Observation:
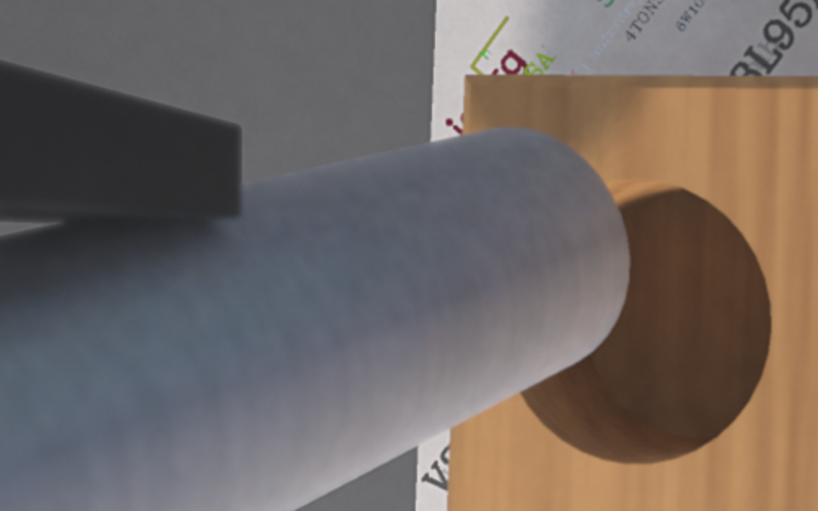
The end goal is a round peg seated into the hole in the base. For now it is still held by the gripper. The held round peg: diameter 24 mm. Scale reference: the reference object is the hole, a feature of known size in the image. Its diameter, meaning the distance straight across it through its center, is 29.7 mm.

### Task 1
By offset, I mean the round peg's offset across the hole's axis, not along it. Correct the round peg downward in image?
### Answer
Yes

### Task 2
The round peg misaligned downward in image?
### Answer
No

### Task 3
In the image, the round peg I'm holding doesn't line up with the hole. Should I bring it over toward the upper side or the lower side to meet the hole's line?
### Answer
lower

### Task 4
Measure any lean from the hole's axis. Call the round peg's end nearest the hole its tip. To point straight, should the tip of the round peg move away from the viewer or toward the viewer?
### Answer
away

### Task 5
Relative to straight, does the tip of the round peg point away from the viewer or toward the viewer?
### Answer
toward

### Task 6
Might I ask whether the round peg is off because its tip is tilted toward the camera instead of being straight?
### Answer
Yes

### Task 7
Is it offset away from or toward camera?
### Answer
Away

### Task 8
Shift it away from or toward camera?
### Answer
Toward

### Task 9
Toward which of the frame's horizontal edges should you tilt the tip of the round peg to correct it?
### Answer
Toward the bottom edge

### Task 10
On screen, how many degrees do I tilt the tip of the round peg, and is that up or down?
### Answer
11°, down

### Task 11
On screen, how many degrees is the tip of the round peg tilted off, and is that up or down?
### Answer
11°, up
